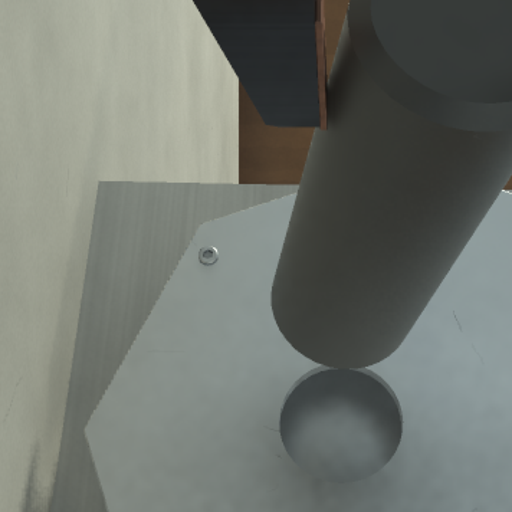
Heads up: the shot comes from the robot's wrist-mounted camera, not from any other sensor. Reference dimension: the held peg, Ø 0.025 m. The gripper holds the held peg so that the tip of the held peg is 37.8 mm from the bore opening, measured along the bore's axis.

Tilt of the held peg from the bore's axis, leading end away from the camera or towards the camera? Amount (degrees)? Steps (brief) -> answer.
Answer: If it were straight, the held peg would be seen about 24° from end-on
It's seen about 26° from end-on
Its back end leans 26 - 24 = 2° away from the camera, so its leading end points towards the camera
So: 2° towards
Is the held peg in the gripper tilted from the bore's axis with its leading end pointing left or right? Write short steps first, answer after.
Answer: Leading end at (340, 305)
50 mm back along its center line: (412, 145)
If it were straight, that would be at (353, 142)
The difference has a component of 59.9 px right
At about 7.93 px/mm, that's 59.9 / 7.93 = 7.6 mm
Its back end leans asin(7.6 / 50) = 9° that way, so its leading end points left
So: Left
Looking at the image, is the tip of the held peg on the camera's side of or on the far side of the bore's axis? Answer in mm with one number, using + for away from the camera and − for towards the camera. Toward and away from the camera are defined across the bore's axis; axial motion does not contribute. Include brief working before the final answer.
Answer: Leading end at (340, 305), bore at (341, 421)
Gap along the axis ≈ 37.8 mm
Pushed straight in, it lands at (335, 378)
Its miss has a component of 41.6 px away from the camera
Scale that way ≈ 4.57 px/mm
Offset = 41.6 / 4.57 = 9.1 mm
So: 9.1
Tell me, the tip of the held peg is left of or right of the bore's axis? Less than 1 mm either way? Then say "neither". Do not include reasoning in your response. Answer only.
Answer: Left
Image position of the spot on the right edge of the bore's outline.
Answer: (402, 426)
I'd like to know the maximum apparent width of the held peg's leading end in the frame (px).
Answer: 120
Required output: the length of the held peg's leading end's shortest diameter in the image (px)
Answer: 107
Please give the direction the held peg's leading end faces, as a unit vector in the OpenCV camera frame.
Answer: [-0.19, 0.44, 0.88]
